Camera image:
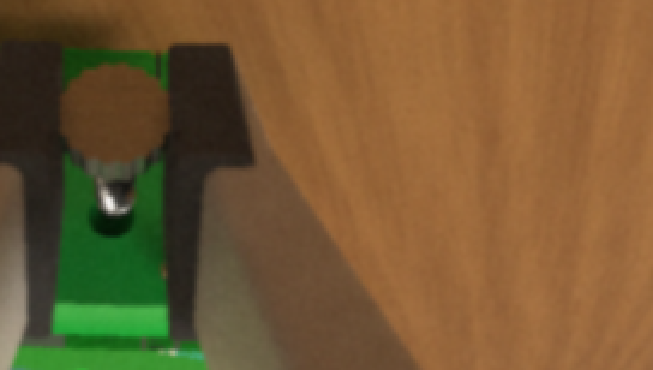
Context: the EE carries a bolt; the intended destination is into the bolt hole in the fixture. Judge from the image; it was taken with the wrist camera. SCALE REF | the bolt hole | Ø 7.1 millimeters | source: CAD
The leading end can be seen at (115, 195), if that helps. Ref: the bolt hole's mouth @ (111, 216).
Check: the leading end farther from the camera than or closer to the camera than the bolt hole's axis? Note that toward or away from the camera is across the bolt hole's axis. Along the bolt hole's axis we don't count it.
farther

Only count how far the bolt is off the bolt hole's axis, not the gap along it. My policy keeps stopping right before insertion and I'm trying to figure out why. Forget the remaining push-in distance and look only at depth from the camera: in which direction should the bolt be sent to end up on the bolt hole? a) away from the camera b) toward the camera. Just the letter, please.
b

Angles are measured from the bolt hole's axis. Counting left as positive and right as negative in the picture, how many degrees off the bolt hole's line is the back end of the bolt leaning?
2.7°

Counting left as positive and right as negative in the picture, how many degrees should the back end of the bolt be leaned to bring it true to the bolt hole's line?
-2.7°

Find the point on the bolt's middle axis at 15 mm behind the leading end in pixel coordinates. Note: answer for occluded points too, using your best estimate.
(115, 150)

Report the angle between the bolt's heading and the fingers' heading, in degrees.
57.6

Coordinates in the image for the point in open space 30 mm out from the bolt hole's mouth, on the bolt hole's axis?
(121, 125)

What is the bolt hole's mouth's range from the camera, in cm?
15.8 cm

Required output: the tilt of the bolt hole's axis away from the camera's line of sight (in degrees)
22.5

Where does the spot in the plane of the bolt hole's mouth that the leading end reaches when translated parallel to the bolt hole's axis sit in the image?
(113, 208)
